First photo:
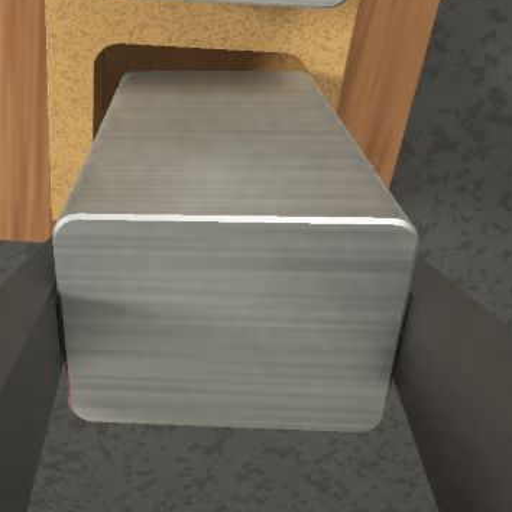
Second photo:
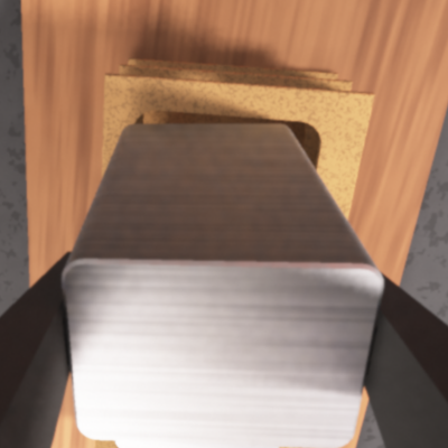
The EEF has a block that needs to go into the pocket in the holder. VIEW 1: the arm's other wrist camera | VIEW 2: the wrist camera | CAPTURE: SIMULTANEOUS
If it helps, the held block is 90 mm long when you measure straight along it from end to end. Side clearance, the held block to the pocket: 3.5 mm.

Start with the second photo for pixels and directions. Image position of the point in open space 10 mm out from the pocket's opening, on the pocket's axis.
(220, 197)

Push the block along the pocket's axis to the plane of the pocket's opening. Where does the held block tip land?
(204, 181)

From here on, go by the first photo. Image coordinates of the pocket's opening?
(195, 129)

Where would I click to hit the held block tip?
(214, 140)

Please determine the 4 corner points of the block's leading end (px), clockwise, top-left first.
(122, 73), (312, 72), (299, 203), (126, 201)

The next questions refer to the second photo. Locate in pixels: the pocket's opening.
(219, 187)

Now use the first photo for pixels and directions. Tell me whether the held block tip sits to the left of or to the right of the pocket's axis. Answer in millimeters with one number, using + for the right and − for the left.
+5

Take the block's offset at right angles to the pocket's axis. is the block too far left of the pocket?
no

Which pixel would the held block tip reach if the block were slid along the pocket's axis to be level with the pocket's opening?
(213, 135)

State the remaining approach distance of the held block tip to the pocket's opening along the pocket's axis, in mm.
4 mm

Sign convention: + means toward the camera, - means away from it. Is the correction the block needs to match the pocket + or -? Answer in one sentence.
The correction is +.

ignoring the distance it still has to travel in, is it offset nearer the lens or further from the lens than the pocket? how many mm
further from the lens, 3 mm

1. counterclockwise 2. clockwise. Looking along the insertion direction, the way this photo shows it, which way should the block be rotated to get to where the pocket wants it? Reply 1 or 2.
2

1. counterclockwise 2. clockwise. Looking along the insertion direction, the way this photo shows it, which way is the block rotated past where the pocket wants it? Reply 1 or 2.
1

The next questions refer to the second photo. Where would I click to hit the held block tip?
(204, 184)

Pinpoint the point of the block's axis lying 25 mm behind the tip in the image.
(206, 216)

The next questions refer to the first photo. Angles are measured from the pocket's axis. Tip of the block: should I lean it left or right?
Left.

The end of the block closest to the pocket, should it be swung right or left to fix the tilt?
It should be swung left.

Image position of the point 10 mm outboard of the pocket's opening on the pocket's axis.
(196, 142)

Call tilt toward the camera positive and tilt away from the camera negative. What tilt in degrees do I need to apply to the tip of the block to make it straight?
+3°

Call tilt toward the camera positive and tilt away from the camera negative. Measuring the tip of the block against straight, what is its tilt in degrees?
-3°
